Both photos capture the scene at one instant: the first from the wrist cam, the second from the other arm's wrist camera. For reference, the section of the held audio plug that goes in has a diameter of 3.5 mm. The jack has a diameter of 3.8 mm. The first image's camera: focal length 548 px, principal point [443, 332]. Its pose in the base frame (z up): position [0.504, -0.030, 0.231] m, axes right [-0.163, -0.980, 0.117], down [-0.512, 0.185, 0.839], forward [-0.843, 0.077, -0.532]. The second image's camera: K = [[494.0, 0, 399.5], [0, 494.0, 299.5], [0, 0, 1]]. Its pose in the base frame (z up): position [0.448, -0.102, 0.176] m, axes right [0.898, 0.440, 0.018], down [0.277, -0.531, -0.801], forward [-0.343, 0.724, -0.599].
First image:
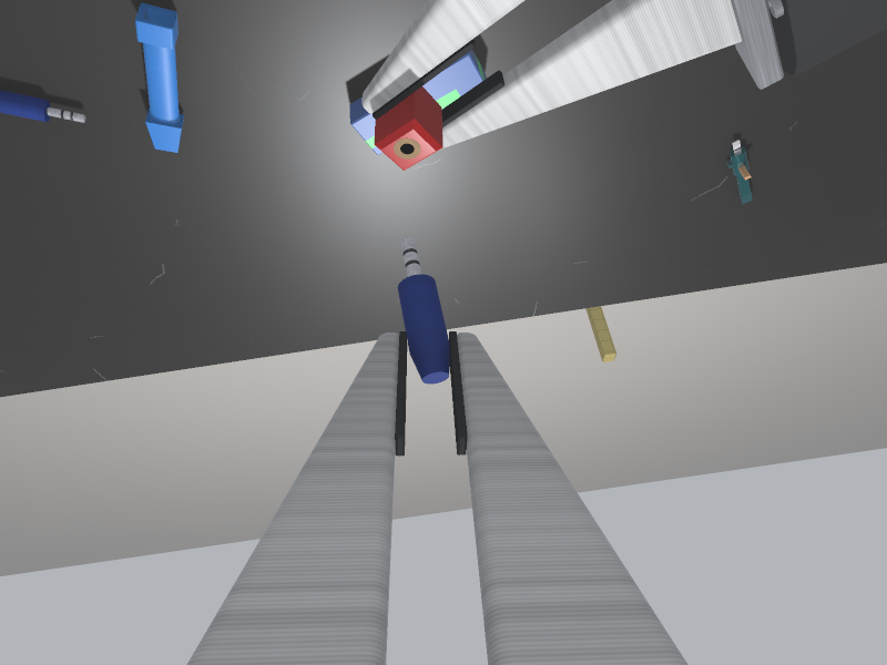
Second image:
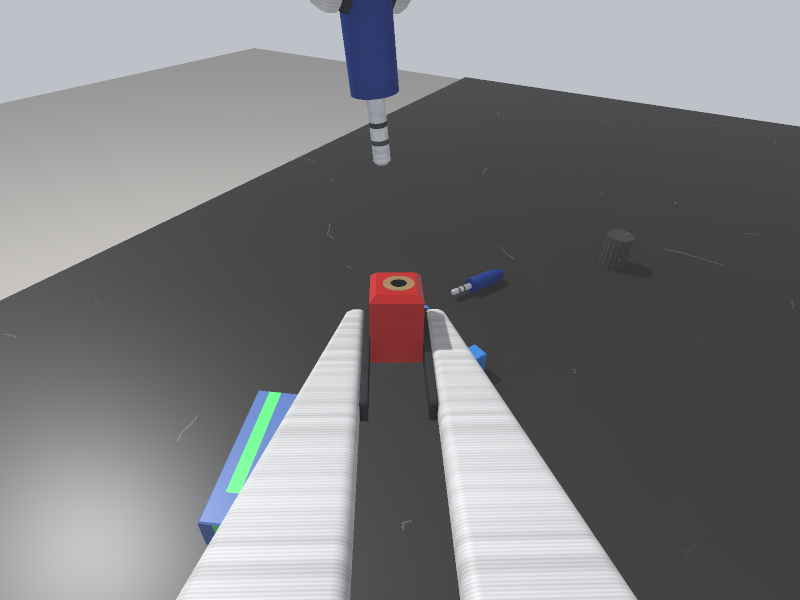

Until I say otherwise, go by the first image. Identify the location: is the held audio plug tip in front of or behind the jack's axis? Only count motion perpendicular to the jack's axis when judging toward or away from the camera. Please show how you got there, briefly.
The first image: tip at [407, 239], jack at [407, 148]
The second image: tip at [382, 163], jack at [398, 283]
Let g be the gap along the axis, d the offset away from the first image's camera, and s the offset to the right in the first image
s ≈ 0.2 mm
In the first image it looks 21.5 mm out along the axis: 0.69 g + 0.73 d = 21.5
In the second image it looks -3.6 mm across the axis (right is positive): -0.78 d - 0.63 s = -3.6
Solving: g = 26.4 mm, d = 4.5 mm
Final answer: Behind
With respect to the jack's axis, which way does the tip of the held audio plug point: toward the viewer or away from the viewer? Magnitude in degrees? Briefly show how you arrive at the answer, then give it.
Tip at [407, 239]
30 mm back along its center line: [428, 344]
If it were straight, that would be at [406, 347]
The difference has a component of 1.3 px toward the viewer
At about 2.0 px/mm, that's 1.3 / 2.0 = 0.6 mm
Its tail end leans asin(0.6 / 30) = 1° that way, so its tip points away from the viewer
Final answer: 1° away
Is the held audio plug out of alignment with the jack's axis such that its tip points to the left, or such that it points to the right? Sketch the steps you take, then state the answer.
Tip at [407, 239]
30 mm back along its center line: [428, 344]
If it were straight, that would be at [406, 347]
The difference has a component of 22.5 px to the right
At about 4.47 px/mm, that's 22.5 / 4.47 = 5.0 mm
Its tail end leans asin(5.0 / 30) = 10° that way, so its tip points to the left
Final answer: Left
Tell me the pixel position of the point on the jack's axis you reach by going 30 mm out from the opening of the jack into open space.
[406, 239]
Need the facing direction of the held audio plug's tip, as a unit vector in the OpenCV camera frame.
[-0.19, -0.86, 0.47]
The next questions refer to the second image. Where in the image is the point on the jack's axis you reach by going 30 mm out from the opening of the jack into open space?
[400, 149]
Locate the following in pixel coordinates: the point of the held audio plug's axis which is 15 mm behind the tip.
[374, 86]
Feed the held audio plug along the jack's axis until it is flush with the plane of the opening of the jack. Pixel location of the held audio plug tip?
[383, 277]
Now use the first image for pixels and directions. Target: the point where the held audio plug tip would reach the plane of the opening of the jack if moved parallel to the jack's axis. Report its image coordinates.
[408, 161]
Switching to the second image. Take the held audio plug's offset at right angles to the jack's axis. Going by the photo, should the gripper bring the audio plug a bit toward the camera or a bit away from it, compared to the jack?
A bit toward the camera, 2.7 mm.
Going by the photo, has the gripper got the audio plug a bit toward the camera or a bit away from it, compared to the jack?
A bit away from the camera, 2.7 mm.
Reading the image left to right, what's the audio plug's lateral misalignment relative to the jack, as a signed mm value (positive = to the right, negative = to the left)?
-3.6 mm
